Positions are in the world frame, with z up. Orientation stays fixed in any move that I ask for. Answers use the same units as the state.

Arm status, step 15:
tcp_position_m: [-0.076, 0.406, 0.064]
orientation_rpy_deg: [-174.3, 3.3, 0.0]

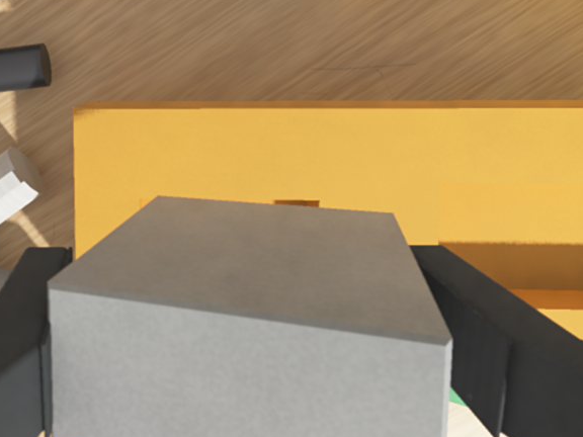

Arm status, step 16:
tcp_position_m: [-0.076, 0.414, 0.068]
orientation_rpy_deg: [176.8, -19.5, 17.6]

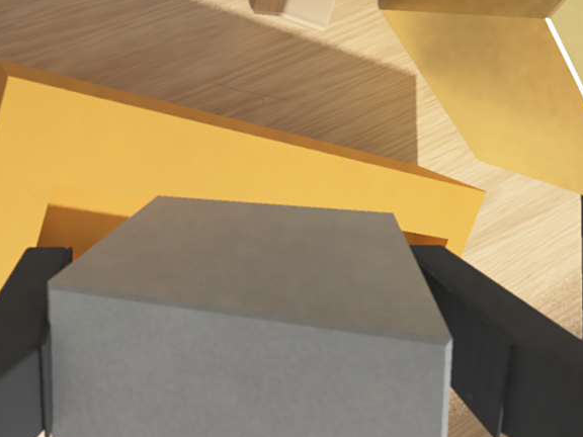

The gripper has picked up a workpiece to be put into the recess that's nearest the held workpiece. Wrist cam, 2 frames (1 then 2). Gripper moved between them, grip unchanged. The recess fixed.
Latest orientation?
[176.8, -19.5, 17.6]

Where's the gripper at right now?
[-0.076, 0.414, 0.068]

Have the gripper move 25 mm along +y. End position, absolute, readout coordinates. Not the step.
[-0.076, 0.439, 0.068]
